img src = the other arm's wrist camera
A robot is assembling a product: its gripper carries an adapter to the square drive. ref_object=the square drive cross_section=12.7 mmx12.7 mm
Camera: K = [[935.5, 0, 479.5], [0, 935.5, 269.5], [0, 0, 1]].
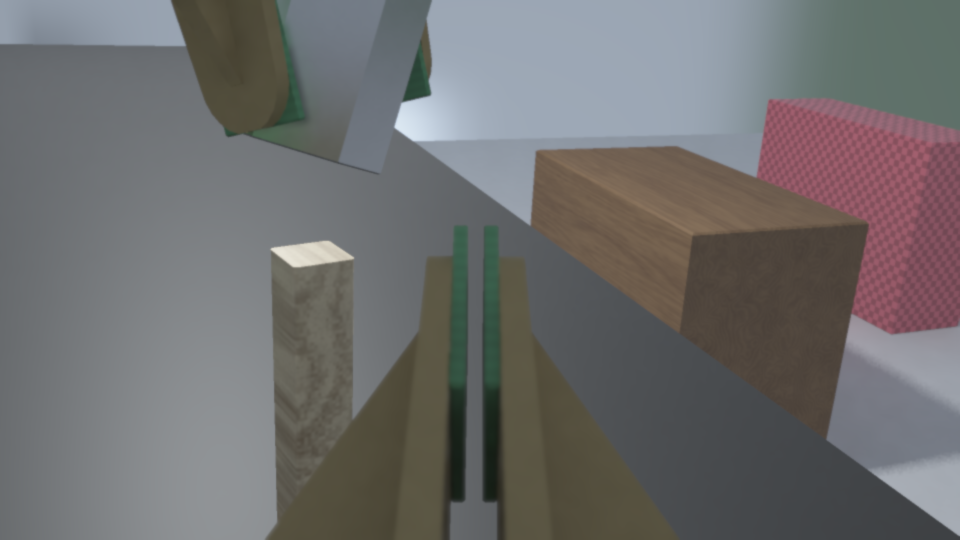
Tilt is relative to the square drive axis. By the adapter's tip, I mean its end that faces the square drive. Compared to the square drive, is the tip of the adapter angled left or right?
Left.
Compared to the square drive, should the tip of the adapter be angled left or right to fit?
Right.
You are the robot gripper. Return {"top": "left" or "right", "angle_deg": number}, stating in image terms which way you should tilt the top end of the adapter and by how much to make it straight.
{"top": "left", "angle_deg": 16.4}
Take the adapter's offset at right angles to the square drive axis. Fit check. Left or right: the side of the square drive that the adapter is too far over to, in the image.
Left
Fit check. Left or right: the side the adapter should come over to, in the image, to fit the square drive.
Right
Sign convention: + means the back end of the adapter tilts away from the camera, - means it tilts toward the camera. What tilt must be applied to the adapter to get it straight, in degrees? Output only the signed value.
-11.5
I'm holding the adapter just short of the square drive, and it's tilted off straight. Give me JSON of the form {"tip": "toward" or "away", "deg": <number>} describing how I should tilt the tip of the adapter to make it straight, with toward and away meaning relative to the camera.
{"tip": "away", "deg": 11.5}
